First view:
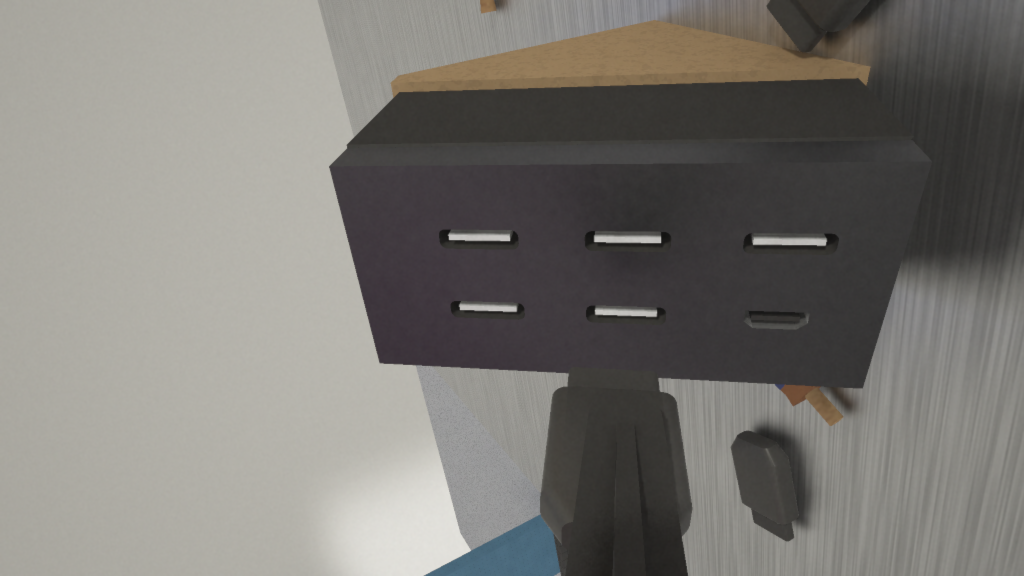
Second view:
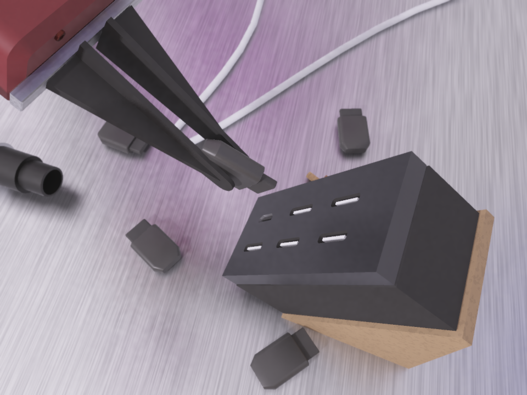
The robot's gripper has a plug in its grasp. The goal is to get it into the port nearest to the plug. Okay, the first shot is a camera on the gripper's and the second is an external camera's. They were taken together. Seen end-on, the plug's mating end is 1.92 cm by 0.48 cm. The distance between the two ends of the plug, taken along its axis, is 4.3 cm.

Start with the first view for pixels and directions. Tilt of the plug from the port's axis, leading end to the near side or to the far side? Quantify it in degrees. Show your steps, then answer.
If it were straight, the plug would be seen about 42° from end-on
It's seen about 37° from end-on
Its rear end leans 42 - 37 = 5° to the near side, so its leading end points to the far side
So: Far side, 5°
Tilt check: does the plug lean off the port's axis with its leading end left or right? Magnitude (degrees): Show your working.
Leading end at (612, 377)
10 mm back along its center line: (613, 406)
If it were straight, that would be at (610, 410)
The difference has a component of 2.1 px right
At about 4.95 px/mm, that's 2.1 / 4.95 = 0.4 mm
Its rear end leans asin(0.4 / 10) = 2° that way, so its leading end points left
So: Left, 2°
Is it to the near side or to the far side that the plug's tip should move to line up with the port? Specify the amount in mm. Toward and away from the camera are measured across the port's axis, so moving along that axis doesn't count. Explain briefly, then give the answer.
The first view: leading end at (612, 377), port at (625, 315)
The second view: leading end at (267, 187), port at (300, 210)
Let g be the gap along the axis, d the offset away from the first view's camera, and s the offset to the right in the first view
s ≈ -2.3 mm
In the first view it looks 13.7 mm out along the axis: 0.59 g + 0.8 d + 0.01 s = 13.7
In the second view it looks 21.7 mm out along the axis: 0.88 g + 0.22 d + 0.42 s = 21.7
Solving: g = 26.3 mm, d = -2.3 mm
So: Far side, 2.3 mm
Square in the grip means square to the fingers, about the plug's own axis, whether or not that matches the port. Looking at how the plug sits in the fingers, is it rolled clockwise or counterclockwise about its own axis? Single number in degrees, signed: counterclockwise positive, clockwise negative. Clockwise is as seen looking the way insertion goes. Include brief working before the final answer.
Across its leading end, its midline runs from (568, 374) to (657, 379)
Square in the fingers, that would run from (568, 374) to (657, 379)
So it's rolled about 0°
So: 0
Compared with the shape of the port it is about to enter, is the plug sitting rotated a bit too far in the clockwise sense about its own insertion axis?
Yes
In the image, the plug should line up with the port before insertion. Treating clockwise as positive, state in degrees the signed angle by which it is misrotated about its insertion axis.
+2°
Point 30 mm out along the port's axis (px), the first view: (622, 398)
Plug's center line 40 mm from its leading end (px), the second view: (204, 151)
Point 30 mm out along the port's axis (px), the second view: (261, 181)
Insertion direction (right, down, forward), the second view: [0.75, 0.54, 0.39]
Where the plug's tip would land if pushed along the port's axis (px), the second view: (301, 213)
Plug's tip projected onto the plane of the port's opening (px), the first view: (616, 306)
